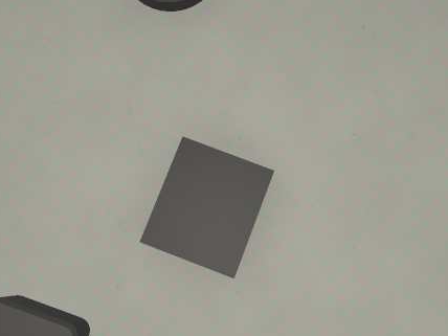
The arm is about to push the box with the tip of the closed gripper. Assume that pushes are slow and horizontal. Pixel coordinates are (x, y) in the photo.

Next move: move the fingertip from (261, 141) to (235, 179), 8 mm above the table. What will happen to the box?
It slides along with almost no turn.
